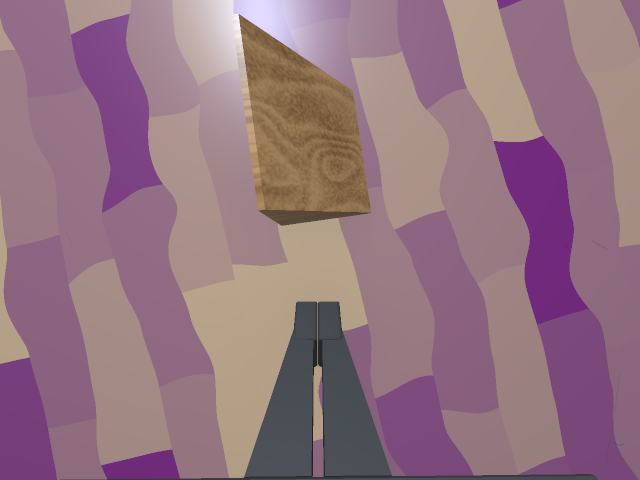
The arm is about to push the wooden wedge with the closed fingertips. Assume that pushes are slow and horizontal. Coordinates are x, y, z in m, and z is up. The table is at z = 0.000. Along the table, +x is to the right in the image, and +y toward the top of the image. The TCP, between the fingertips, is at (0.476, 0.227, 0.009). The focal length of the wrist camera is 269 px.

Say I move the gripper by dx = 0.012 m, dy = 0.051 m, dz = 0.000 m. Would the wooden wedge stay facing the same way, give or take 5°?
No

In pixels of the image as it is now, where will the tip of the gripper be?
(345, 197)

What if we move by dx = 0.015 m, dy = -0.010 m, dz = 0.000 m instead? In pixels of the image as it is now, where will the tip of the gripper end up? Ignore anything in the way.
(352, 338)
